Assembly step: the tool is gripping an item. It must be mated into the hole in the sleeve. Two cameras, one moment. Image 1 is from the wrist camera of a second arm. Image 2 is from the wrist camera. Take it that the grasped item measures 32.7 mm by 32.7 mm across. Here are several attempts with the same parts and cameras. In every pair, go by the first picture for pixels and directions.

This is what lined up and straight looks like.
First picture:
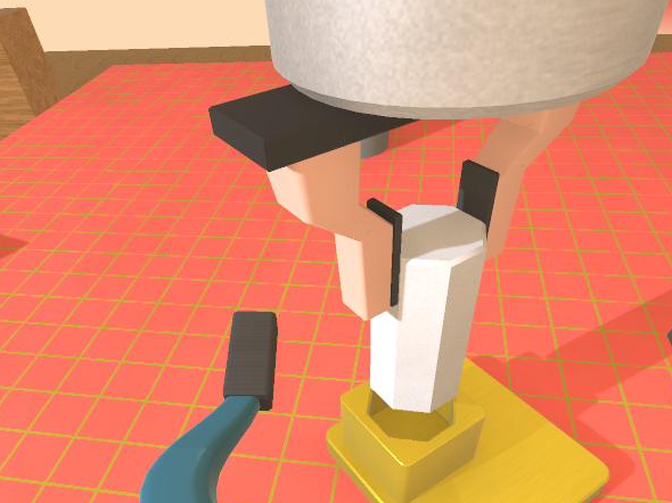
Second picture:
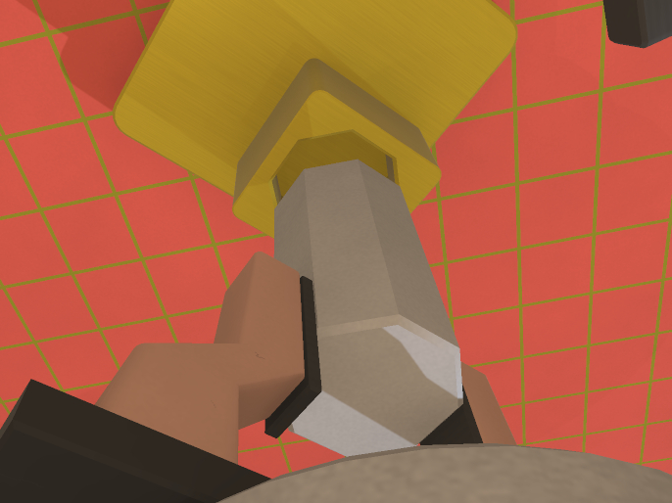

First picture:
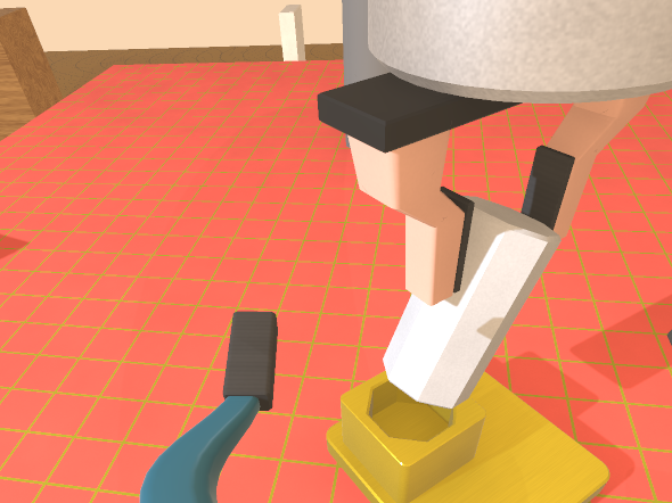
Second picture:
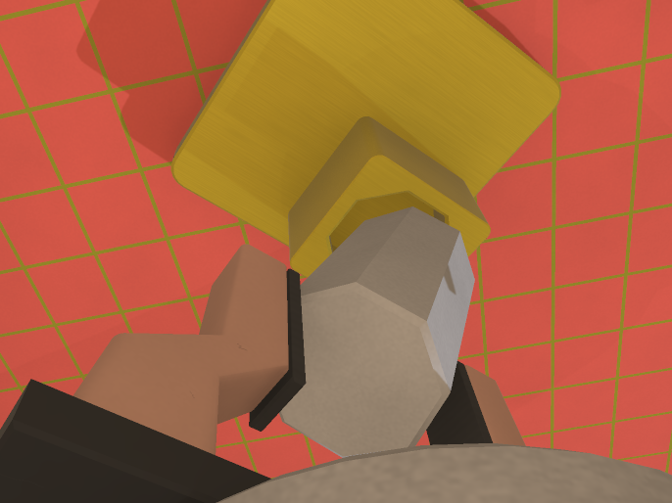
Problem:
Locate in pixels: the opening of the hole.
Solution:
x=411, y=404
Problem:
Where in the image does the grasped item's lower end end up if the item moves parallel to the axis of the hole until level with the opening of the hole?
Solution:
x=420, y=410

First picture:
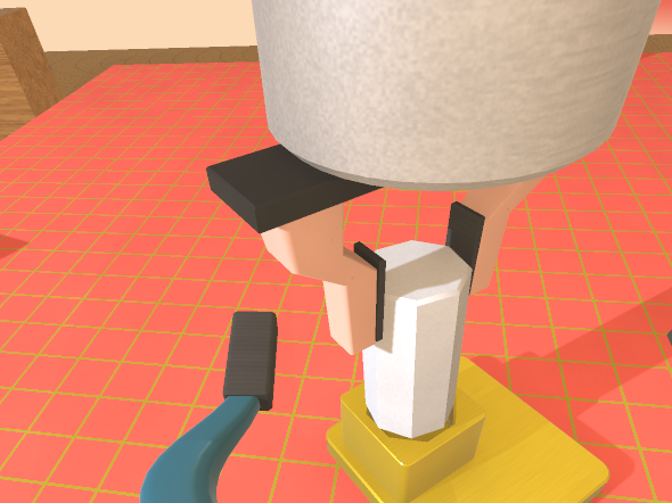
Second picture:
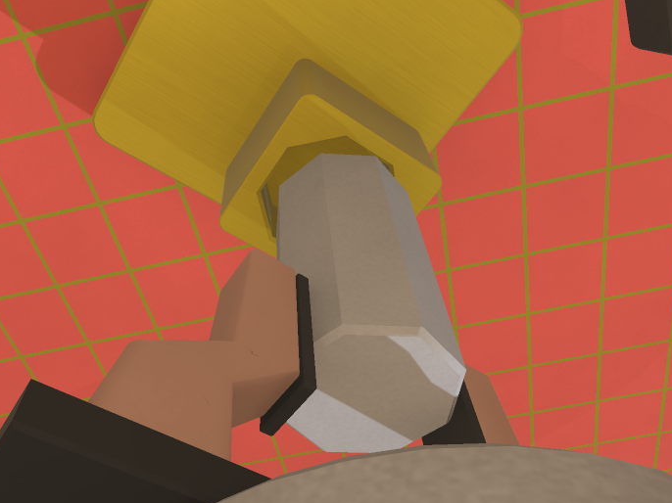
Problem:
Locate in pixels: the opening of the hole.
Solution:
x=411, y=404
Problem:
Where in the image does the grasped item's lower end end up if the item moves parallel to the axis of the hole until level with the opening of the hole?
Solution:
x=408, y=409

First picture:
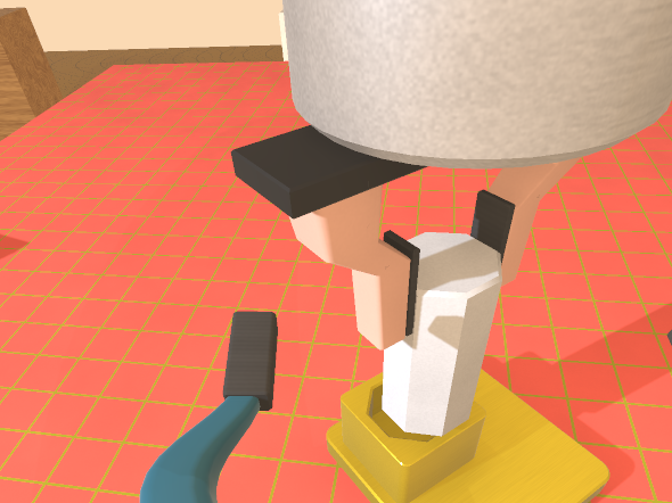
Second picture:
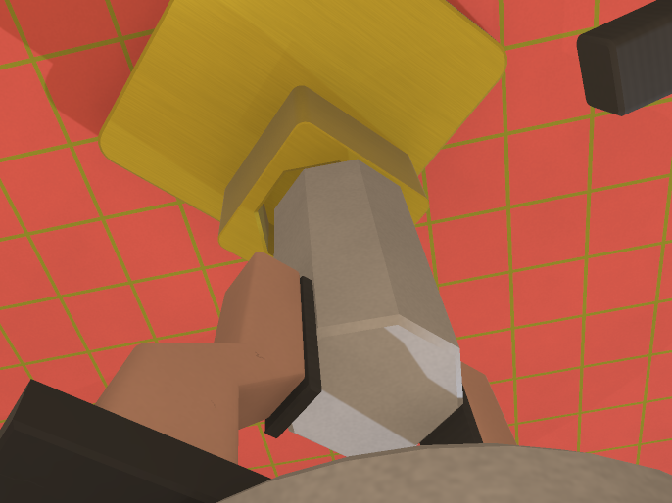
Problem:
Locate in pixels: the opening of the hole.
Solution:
x=411, y=404
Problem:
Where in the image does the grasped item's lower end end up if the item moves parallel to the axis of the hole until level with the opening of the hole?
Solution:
x=423, y=415
